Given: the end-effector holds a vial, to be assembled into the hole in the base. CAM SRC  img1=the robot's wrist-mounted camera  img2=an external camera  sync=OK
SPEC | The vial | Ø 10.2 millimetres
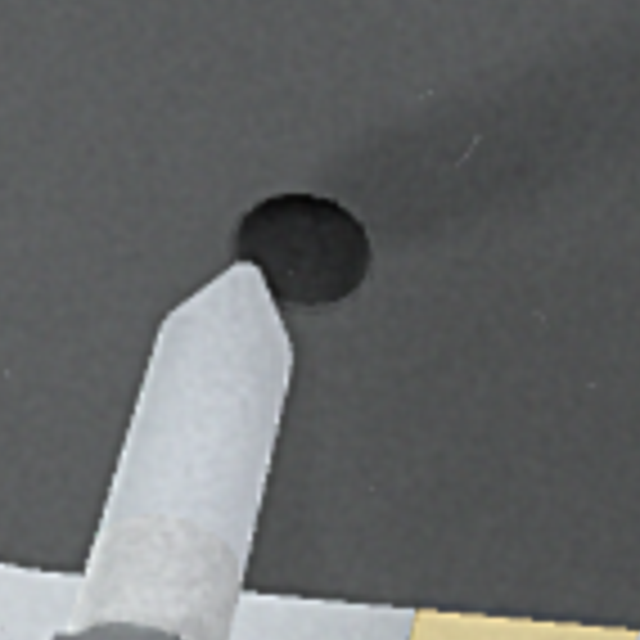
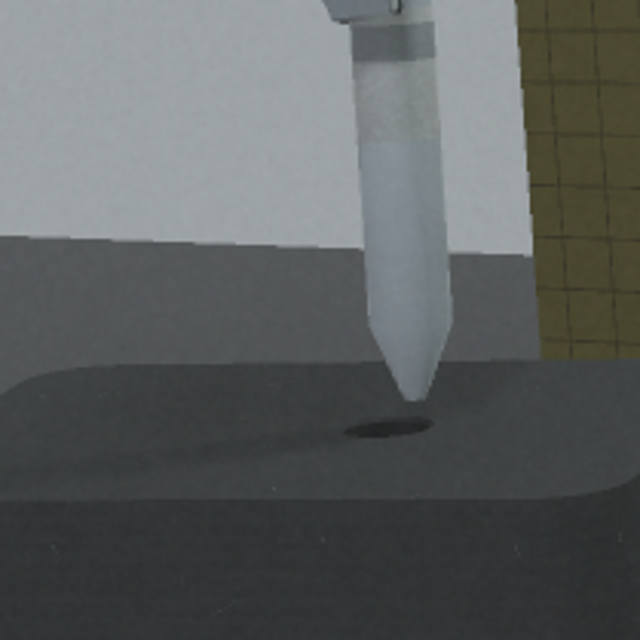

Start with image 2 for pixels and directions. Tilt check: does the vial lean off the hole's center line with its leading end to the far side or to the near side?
Near side
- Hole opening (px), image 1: (302, 254)
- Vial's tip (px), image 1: (245, 275)
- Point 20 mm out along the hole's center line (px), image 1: (261, 415)
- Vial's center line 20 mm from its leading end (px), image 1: (198, 450)
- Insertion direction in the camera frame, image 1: [0.13, -0.64, 0.76]
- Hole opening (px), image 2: (385, 426)
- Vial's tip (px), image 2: (415, 398)
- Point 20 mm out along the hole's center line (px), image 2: (373, 263)
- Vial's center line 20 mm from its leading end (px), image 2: (405, 233)
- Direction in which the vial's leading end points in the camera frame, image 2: [0.06, 1.00, 0.00]
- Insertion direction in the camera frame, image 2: [0.08, 1.00, 0.04]
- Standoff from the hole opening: 3 mm
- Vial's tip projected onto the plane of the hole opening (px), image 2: (417, 426)
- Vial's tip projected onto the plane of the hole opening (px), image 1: (252, 250)
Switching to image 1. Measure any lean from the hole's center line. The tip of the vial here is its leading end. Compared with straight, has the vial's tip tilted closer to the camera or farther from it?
Closer to the camera.
